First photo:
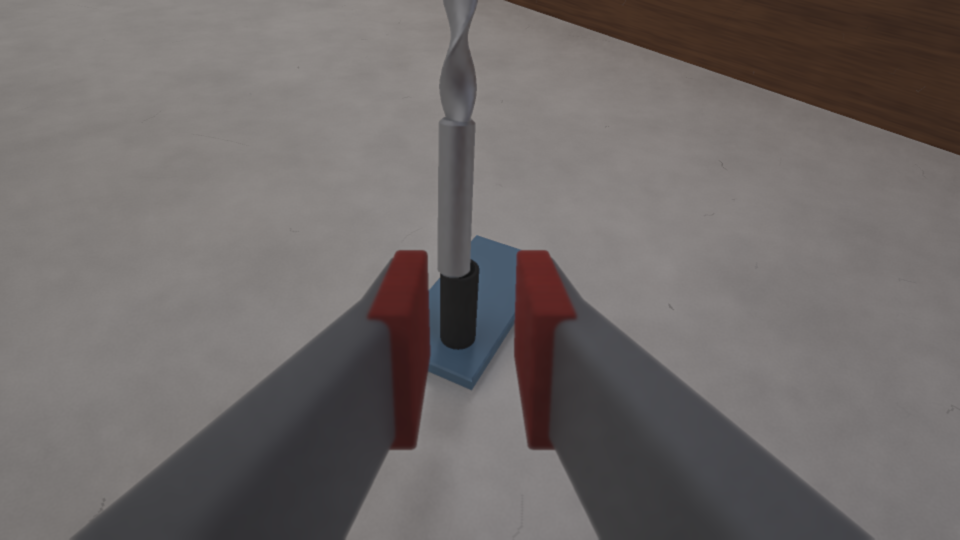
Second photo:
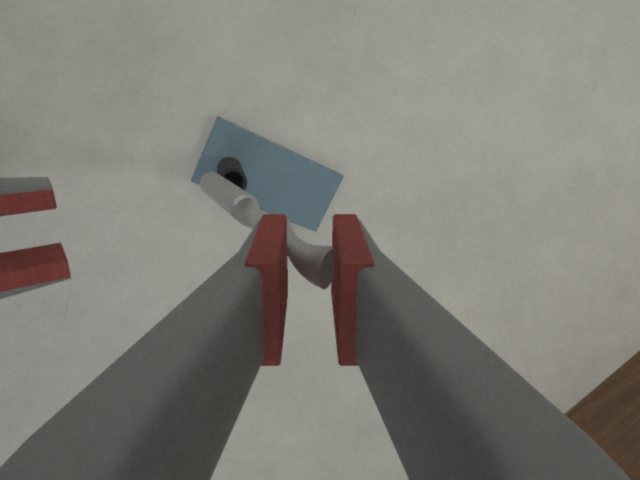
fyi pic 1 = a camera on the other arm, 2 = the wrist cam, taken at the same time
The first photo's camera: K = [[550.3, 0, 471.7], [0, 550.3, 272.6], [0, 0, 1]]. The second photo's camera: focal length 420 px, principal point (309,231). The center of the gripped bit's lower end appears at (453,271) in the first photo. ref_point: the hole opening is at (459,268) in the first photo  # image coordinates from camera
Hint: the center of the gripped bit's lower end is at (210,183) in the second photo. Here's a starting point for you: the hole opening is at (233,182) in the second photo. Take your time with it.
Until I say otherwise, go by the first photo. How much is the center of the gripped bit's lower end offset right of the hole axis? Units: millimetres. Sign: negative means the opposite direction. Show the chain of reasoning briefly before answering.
Leading end at (453,271), hole at (459,268)
Gap along the axis ≈ 6.8 mm
Pushed straight in, it lands at (453,287)
Its miss has a component of 6.0 px left
Scale that way ≈ 3.01 px/mm
Offset = 6.0 / 3.01 = 2.0 mm
Final answer: -2.0
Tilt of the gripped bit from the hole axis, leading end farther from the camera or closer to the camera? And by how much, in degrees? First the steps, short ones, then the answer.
If it were straight, the gripped bit would be seen about 50° from end-on
It's seen about 64° from end-on
Its back end leans 64 - 50 = 14° farther from the camera, so its leading end points closer to the camera
Final answer: 14° closer
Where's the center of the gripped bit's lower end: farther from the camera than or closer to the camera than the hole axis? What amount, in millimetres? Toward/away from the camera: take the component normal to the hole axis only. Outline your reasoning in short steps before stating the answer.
The first photo: leading end at (453,271), hole at (459,268)
The second photo: leading end at (210,183), hole at (233,182)
Let g be the gap along the axis, d the offset away from the first photo's camera, and s the offset to the right in the first photo
s ≈ -2.0 mm
In the first photo it looks -1.3 mm out along the axis: 0.77 g + 0.64 d = -1.3
In the second photo it looks -9.6 mm across the axis (right is positive): 0.98 d - 0.18 s = -9.6
Solving: g = 6.8 mm, d = -10.2 mm
Final answer: 10.2 mm closer
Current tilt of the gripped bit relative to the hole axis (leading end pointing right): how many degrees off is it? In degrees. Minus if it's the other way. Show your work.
Leading end at (453,271)
50 mm back along its center line: (457,109)
If it were straight, that would be at (456,124)
The difference has a component of 0.9 px right
At about 3.74 px/mm, that's 0.9 / 3.74 = 0.2 mm
Its back end leans asin(0.2 / 50) = 0° that way
Final answer: 0
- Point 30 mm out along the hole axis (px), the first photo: (461,192)
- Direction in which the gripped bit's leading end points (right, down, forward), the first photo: [-0.04, 0.90, 0.44]
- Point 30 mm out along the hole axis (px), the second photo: (237,198)
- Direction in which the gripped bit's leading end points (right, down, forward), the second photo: [-0.46, -0.29, 0.84]
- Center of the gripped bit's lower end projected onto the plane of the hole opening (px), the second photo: (210,179)
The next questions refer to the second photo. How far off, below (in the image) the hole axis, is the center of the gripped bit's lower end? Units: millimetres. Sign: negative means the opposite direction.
-1.8
